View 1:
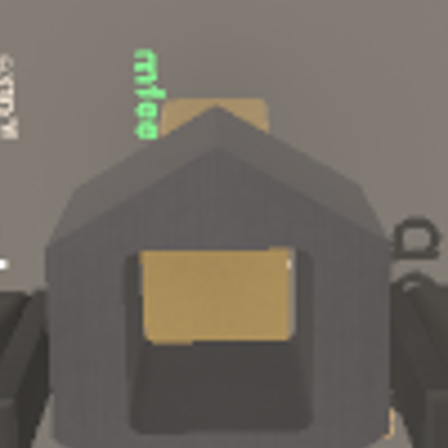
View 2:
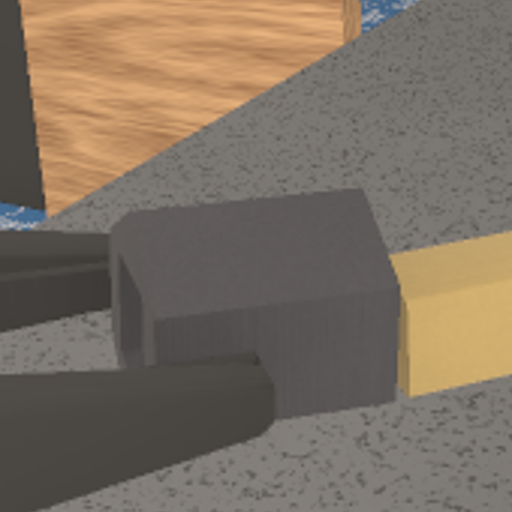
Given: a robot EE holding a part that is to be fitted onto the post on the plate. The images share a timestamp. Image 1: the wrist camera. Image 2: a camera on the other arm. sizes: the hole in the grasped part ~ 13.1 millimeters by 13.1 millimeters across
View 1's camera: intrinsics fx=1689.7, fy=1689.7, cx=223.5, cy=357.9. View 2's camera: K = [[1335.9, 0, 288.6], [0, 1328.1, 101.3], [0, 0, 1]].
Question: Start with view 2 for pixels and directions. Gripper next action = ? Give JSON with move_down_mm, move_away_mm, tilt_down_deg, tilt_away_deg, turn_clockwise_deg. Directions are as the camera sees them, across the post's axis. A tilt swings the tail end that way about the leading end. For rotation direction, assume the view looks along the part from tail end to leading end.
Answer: {"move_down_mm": 3.9, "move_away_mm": 2.5, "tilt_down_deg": 4, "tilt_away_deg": 2, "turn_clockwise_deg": 0}
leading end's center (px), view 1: (218, 266)
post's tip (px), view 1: (216, 307)
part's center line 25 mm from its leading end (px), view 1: (219, 337)
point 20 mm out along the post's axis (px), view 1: (216, 384)
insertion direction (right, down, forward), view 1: [-0.01, -0.33, 0.95]
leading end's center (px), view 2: (360, 297)
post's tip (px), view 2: (387, 327)
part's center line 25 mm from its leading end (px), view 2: (146, 326)
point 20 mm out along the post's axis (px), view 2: (222, 361)
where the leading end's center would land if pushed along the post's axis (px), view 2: (387, 292)
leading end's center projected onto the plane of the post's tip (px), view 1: (218, 255)
